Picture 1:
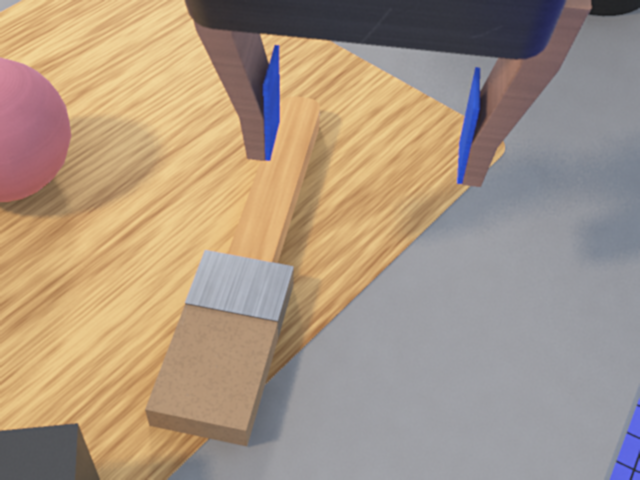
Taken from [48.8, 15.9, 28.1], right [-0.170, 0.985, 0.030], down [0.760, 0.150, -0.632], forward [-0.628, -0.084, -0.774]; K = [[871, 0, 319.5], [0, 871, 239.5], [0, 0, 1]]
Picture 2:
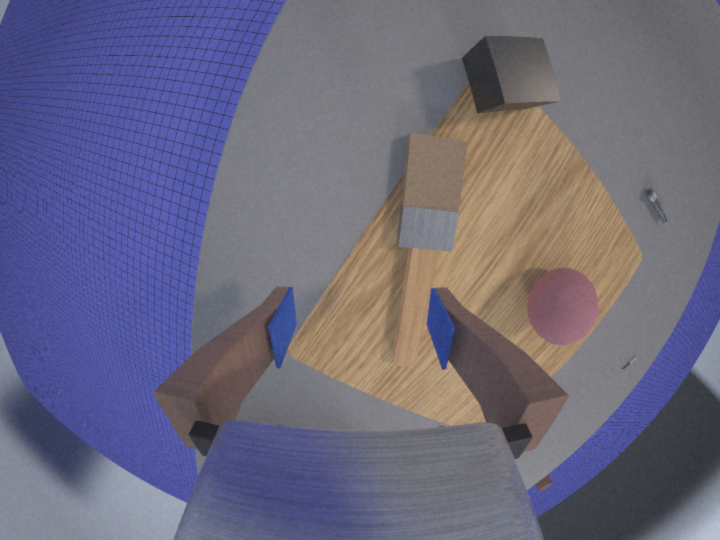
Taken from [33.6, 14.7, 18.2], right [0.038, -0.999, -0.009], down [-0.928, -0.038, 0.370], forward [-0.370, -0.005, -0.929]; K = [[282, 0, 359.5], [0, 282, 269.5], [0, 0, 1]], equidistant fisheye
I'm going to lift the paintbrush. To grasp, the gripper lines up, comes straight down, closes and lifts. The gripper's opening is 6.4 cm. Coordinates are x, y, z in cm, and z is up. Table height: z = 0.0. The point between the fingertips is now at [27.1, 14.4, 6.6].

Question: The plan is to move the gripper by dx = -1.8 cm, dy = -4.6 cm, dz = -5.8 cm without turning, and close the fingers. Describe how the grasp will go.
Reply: It's held firmly, and lifts cleanly.

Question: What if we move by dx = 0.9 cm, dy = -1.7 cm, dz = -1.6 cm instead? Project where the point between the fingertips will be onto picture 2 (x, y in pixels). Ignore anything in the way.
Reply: [396, 277]

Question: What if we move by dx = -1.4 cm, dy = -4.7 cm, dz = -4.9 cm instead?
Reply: [432, 291]

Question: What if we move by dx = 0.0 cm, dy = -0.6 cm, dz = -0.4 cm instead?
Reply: [373, 302]

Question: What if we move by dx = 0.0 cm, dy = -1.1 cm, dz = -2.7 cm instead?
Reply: [381, 283]

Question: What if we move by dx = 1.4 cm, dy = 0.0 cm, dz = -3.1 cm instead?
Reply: [363, 256]

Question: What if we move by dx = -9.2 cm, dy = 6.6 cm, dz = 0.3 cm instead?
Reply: [257, 420]

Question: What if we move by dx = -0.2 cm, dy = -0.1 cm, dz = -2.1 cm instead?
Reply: [363, 290]
